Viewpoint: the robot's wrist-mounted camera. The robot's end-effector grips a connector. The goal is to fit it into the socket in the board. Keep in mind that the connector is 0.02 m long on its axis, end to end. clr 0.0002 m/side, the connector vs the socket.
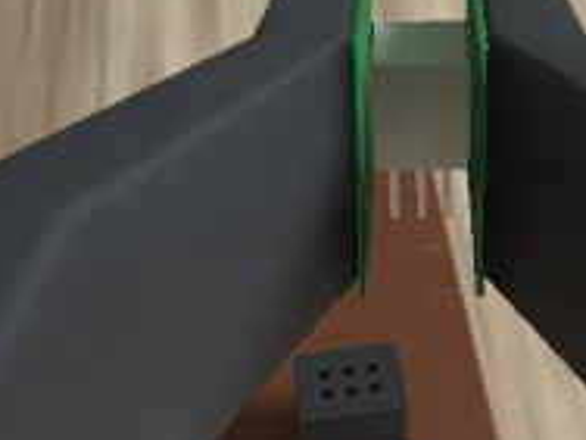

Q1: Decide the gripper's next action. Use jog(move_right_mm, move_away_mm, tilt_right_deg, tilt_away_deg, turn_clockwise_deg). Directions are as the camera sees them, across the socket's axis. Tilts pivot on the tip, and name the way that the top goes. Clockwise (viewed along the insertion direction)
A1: jog(-7.9, -1.8, 0, 0, -9)
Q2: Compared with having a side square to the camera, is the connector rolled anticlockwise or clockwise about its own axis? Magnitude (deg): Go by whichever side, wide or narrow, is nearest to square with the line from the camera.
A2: 0.0°
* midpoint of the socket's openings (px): (349, 380)
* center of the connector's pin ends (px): (421, 205)
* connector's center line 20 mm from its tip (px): (419, 44)
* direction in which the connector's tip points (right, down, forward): [0.00, 0.73, 0.68]
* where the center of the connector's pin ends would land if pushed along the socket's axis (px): (422, 364)
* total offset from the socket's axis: 8.1 mm
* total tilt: 0.1°
